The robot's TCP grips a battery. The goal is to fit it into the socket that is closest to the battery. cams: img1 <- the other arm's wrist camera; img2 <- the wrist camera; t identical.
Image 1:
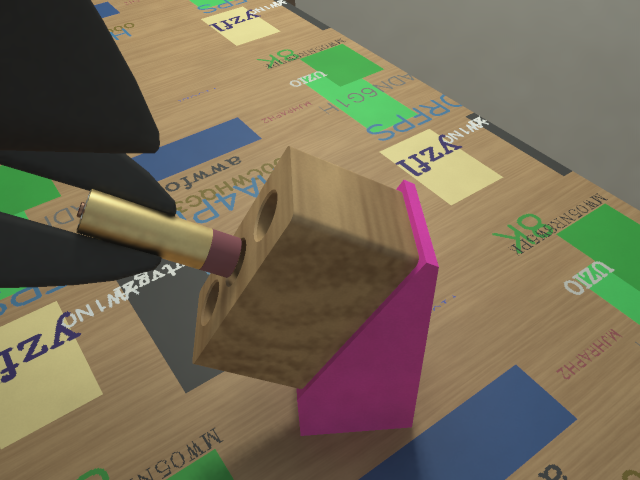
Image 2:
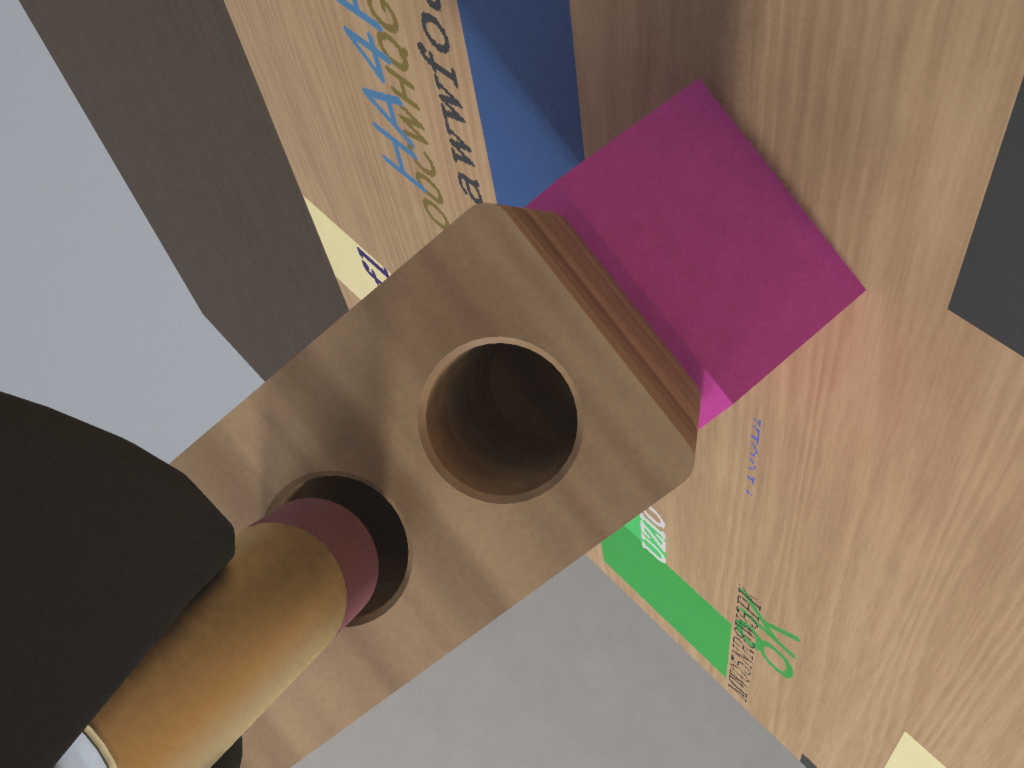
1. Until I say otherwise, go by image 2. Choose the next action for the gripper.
Move the battery 1.6 mm right and 1.0 mm toward the top of the picture. Then slide it straight in.
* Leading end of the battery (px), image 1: (233, 258)
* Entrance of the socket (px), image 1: (235, 262)
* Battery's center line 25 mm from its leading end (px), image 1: (162, 235)
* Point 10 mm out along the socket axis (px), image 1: (208, 253)
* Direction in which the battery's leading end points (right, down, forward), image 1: [0.87, 0.30, 0.38]
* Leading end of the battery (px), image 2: (316, 561)
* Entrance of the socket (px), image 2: (335, 549)
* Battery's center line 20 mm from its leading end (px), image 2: (235, 627)
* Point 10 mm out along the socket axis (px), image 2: (300, 578)
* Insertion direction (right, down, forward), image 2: [0.19, -0.13, 0.97]
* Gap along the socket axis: 1.4 mm
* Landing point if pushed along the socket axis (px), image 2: (321, 557)
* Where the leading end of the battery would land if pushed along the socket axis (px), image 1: (237, 259)
